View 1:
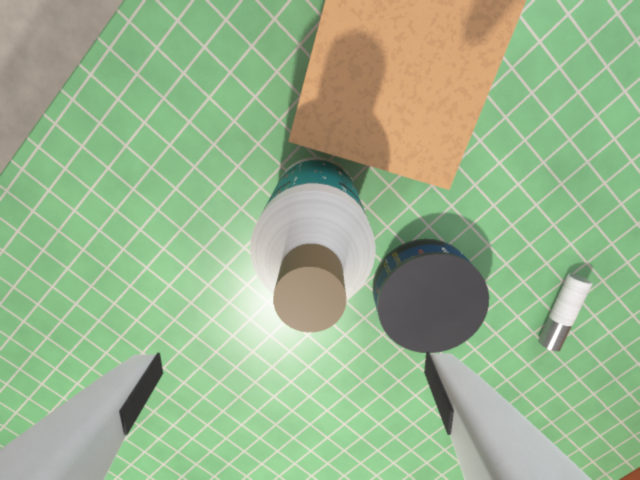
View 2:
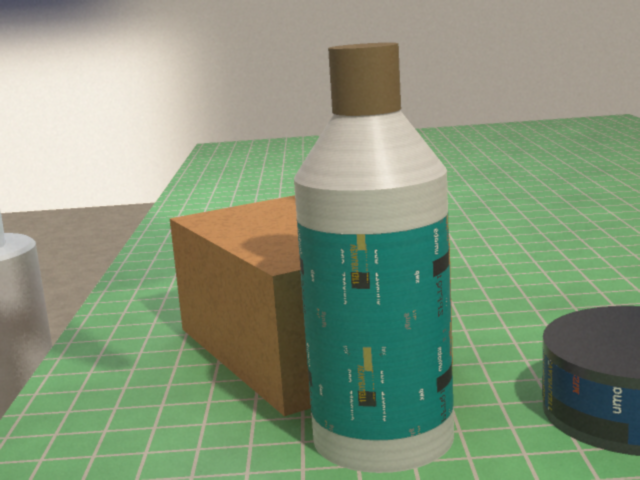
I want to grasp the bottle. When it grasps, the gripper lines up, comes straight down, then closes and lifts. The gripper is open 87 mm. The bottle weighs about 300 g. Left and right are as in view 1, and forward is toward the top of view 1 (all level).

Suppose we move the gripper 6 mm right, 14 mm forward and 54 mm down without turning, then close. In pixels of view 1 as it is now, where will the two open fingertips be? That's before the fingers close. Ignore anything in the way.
[216, 262] and [410, 262]

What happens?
It's held firmly, and lifts cleanly.

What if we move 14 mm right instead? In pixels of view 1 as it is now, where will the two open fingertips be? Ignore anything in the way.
[203, 362] and [466, 362]

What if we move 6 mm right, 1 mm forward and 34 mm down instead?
[208, 309] and [420, 308]

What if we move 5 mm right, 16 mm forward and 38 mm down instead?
[204, 271] and [418, 270]

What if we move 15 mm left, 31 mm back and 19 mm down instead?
[153, 398] and [369, 398]
